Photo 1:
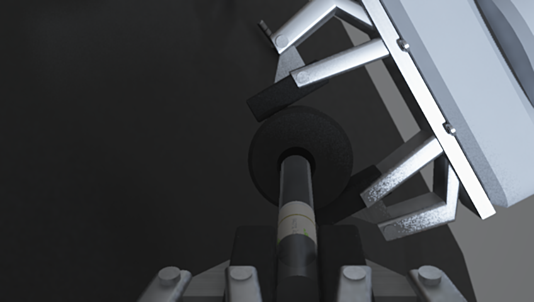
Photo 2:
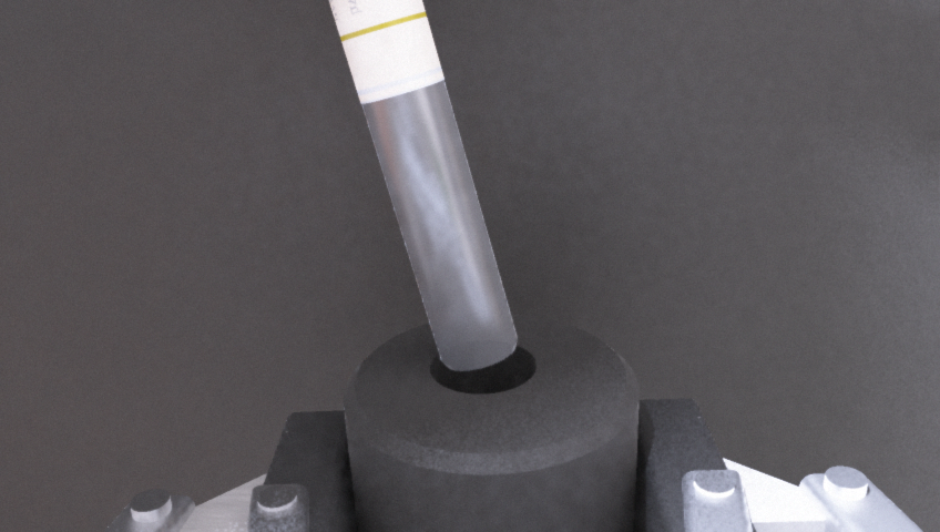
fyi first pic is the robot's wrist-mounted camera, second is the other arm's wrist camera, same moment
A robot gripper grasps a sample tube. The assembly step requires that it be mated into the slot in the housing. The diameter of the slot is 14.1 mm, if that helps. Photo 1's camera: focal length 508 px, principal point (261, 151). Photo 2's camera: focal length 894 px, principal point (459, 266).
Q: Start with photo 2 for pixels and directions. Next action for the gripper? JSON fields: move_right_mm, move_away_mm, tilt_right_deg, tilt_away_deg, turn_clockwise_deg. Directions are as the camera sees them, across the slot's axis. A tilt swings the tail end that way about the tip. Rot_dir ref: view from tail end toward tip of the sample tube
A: {"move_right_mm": 0.2, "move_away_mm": -0.4, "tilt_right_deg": 13, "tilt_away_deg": -8, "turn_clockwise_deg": 0}

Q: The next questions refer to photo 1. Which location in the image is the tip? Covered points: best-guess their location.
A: (295, 167)

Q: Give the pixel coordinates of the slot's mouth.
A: (296, 166)

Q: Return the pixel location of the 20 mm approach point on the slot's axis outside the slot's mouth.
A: (297, 175)

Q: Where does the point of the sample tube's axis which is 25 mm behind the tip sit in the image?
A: (296, 200)

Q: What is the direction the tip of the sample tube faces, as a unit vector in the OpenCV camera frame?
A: [0.06, -0.38, 0.92]

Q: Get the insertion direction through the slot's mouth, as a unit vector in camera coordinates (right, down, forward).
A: [0.05, -0.12, 0.99]

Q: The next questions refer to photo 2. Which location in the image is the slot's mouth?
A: (483, 365)

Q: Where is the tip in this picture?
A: (481, 354)

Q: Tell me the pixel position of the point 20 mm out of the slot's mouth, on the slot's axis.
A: (477, 223)

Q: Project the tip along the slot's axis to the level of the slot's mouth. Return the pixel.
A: (481, 364)

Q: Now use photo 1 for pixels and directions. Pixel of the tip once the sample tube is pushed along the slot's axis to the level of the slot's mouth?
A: (295, 167)

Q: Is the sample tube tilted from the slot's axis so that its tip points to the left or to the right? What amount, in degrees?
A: 0.1 degrees right

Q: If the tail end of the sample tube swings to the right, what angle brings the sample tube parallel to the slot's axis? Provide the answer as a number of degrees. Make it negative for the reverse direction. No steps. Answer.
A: 0.1

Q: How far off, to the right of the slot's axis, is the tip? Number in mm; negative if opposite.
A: -0.3
